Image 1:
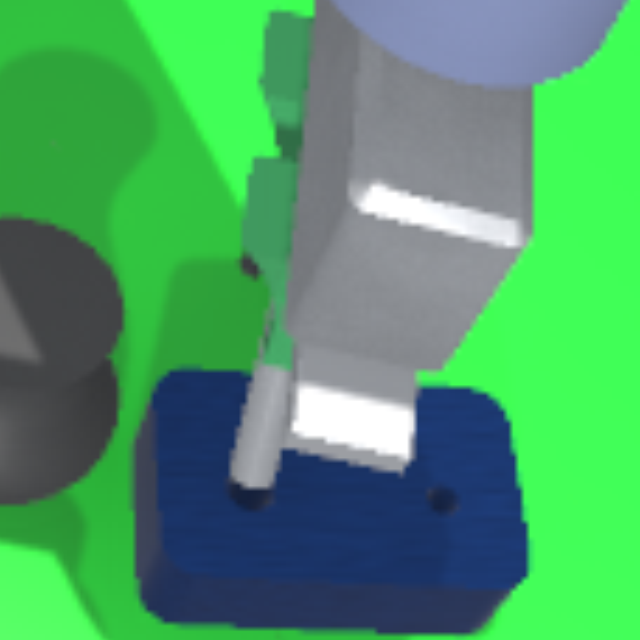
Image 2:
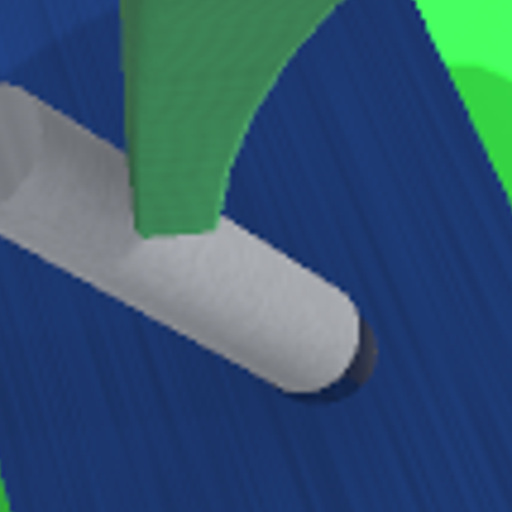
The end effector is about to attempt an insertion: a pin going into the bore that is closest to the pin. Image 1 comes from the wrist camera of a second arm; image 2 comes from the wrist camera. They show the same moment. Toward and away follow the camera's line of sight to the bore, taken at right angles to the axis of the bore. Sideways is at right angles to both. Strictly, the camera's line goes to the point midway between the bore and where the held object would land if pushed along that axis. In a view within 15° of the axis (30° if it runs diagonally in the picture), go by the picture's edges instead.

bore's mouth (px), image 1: (249, 489)
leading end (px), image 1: (251, 476)
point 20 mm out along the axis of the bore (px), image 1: (277, 435)
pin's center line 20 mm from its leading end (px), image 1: (275, 382)
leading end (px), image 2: (308, 338)
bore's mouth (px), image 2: (316, 350)
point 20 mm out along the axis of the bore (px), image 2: (308, 219)
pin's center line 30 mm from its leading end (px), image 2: (77, 201)
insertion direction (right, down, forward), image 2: [0.17, 0.53, 0.83]
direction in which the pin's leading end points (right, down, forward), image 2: [0.62, 0.36, 0.70]
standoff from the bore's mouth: 3.8 mm
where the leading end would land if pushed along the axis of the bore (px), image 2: (310, 360)
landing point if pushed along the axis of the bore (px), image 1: (246, 485)
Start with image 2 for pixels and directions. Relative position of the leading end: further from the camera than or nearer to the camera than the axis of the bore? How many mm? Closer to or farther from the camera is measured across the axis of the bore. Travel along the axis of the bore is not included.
nearer, 0.8 mm
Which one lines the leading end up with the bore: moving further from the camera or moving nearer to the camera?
further
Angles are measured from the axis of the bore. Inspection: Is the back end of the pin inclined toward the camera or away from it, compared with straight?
The back end is inclined 6° toward the camera.
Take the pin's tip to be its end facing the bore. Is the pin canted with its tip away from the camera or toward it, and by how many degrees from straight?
Tip away from the camera, 6°
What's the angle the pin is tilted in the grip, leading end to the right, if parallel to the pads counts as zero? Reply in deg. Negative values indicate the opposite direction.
+34
